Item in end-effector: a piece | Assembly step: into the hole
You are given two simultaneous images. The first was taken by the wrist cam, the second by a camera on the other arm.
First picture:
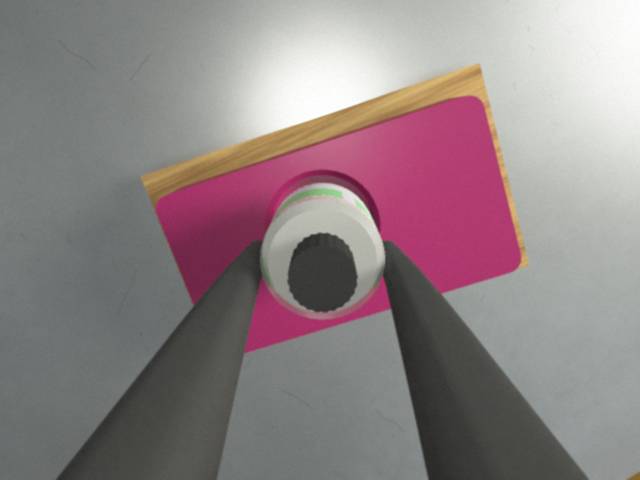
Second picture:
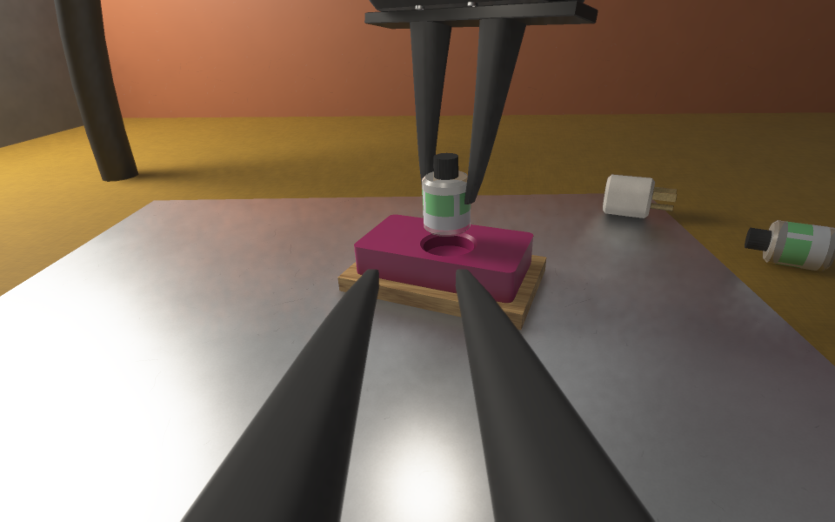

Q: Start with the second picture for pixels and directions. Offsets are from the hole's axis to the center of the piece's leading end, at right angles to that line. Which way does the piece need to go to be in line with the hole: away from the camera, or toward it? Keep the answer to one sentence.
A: It needs to go away from the camera.
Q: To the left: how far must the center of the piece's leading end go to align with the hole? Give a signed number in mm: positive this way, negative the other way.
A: -1
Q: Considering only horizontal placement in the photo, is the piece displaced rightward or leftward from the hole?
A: It's displaced leftward.
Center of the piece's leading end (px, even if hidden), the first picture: (322, 231)
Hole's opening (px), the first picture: (322, 227)
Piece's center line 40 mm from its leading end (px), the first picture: (322, 271)
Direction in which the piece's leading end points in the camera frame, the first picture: [0.00, -0.22, 0.98]
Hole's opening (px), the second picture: (448, 243)
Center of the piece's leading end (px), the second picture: (447, 228)
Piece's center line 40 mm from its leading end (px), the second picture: (446, 165)
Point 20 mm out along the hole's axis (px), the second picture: (448, 213)
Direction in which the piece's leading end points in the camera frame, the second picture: [0.05, 0.88, 0.47]
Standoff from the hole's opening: 11 mm
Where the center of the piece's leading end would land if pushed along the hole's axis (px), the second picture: (447, 243)
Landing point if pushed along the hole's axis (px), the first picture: (322, 223)
